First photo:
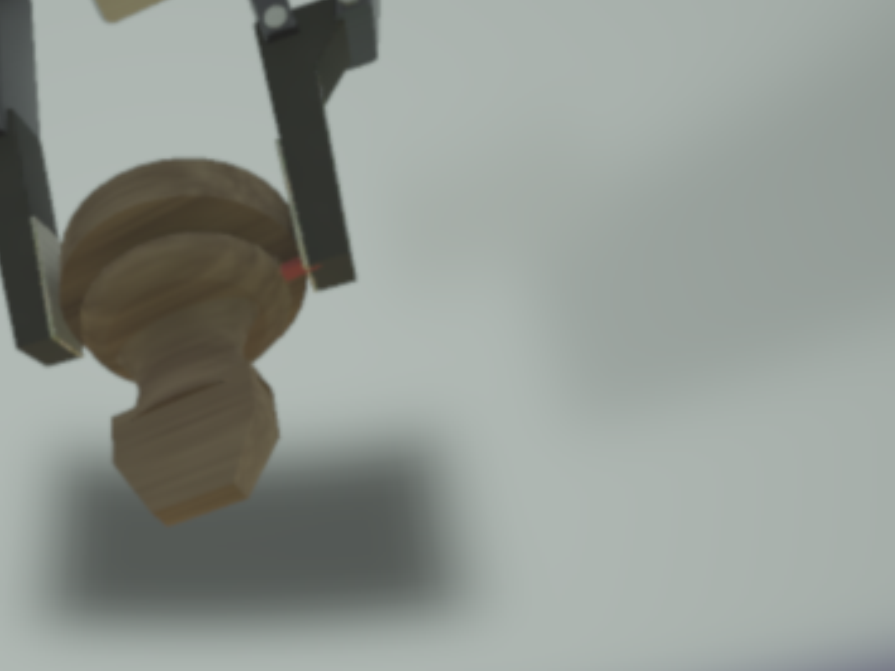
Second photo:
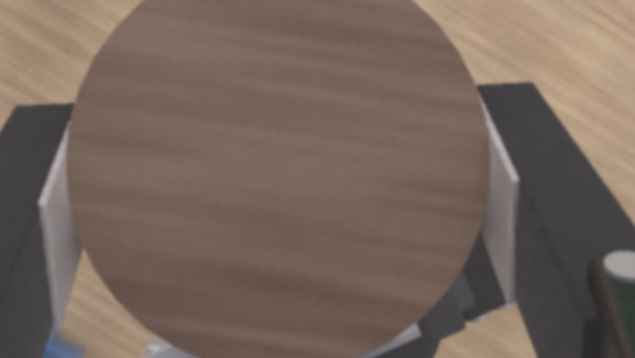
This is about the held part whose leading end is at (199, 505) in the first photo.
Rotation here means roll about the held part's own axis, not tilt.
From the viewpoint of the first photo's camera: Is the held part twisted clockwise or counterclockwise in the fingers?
counterclockwise
